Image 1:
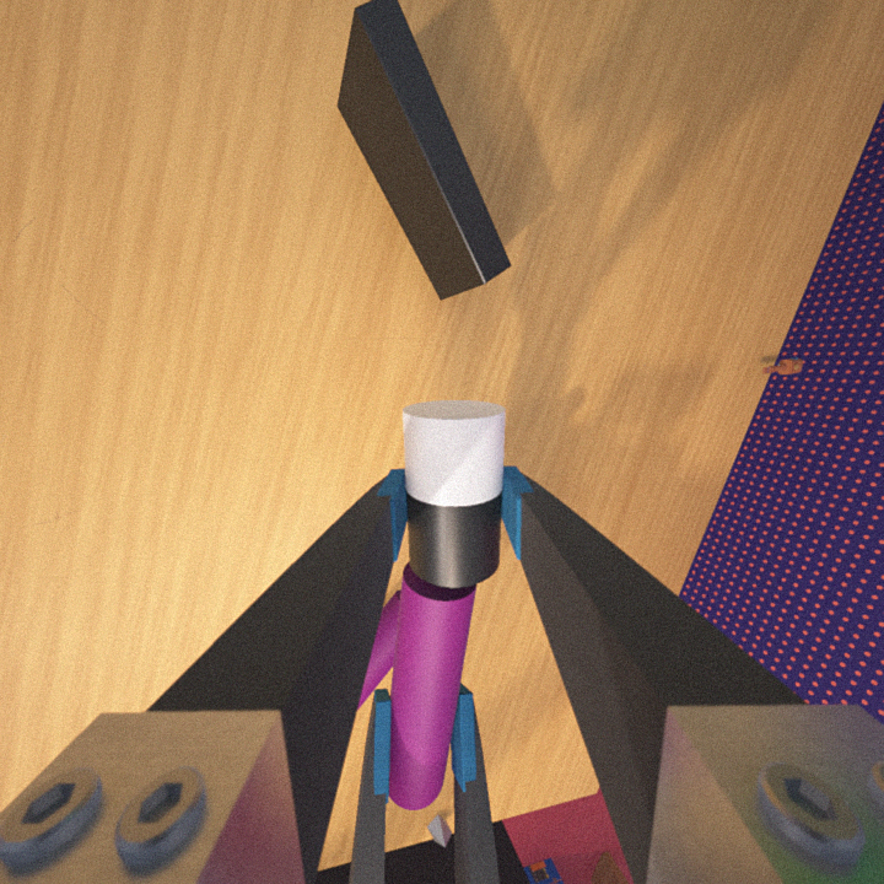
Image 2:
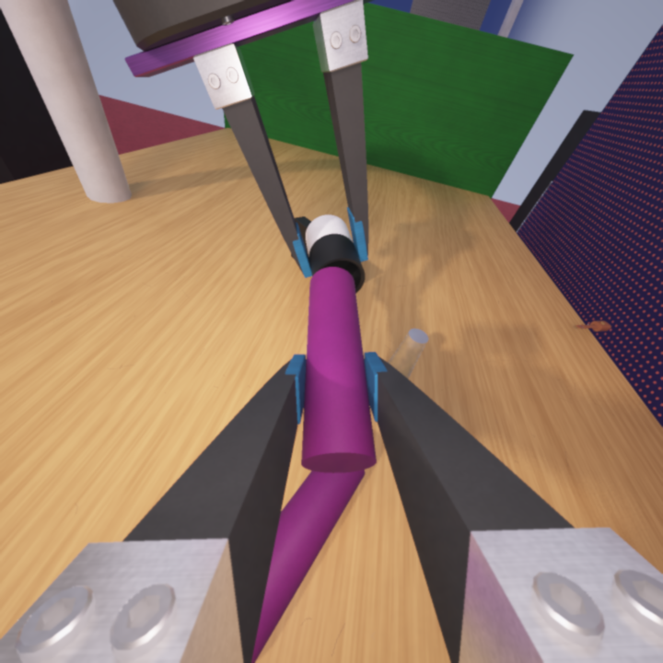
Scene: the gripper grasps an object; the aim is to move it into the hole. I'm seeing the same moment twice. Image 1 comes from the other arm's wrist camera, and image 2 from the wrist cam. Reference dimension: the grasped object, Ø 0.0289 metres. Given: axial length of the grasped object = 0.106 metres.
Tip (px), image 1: [440, 575]
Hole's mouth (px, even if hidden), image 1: [454, 557]
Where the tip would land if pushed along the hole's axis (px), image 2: [330, 279]
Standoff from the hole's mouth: 6.0 mm
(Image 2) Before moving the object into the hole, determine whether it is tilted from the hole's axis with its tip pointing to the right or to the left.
Right
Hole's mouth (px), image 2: [339, 281]
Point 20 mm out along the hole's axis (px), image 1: [454, 600]
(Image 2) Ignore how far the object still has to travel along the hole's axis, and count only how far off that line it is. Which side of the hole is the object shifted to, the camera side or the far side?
The camera side, 2.8 mm.
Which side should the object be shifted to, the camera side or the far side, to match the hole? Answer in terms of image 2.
The far side, 2.8 mm.
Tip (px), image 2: [332, 285]
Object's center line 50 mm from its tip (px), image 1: [426, 676]
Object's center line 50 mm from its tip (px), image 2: [334, 347]
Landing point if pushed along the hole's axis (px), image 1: [440, 561]
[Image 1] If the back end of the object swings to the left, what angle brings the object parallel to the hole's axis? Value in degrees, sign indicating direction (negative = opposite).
-8
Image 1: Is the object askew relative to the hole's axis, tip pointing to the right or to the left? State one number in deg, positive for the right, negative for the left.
8
